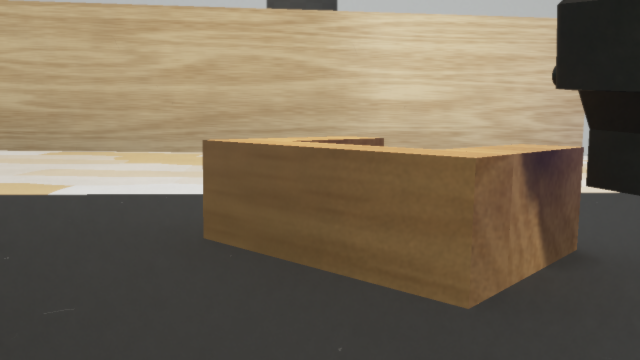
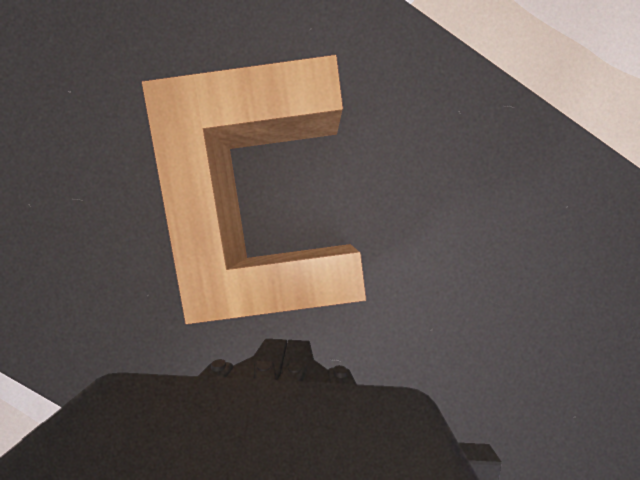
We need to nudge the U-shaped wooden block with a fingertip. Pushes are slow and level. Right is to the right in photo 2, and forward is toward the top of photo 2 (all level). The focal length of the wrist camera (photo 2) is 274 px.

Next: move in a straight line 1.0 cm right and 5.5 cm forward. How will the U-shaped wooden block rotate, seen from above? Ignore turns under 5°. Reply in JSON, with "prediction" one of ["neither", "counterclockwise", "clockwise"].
{"prediction": "counterclockwise"}
